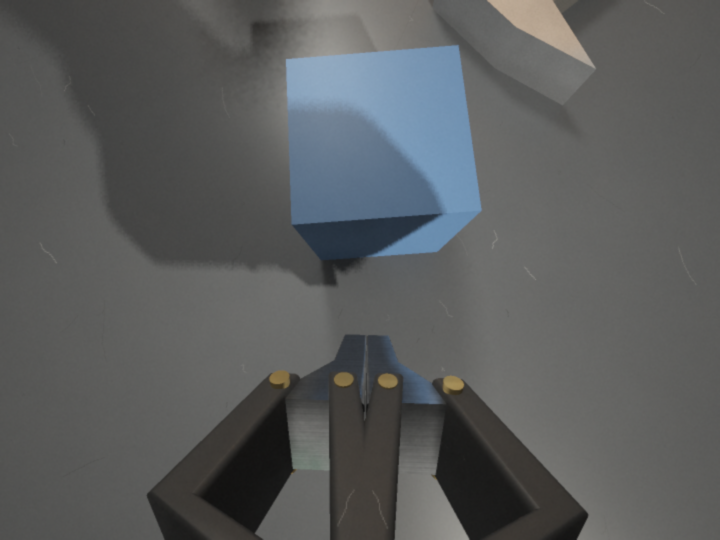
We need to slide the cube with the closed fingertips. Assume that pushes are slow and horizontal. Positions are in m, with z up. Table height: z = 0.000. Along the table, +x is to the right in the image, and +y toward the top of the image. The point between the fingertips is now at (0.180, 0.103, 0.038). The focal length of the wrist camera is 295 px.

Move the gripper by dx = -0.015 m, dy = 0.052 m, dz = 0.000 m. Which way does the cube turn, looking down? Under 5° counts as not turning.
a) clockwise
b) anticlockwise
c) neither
a

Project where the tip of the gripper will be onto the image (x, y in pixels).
(322, 211)

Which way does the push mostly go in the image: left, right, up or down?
up

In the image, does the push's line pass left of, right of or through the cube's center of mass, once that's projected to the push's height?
Left of it

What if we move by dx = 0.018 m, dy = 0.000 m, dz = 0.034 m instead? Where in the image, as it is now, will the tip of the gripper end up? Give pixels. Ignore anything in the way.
(451, 393)

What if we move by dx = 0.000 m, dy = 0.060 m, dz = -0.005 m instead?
(365, 196)

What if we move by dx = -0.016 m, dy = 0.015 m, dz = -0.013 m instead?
(324, 318)
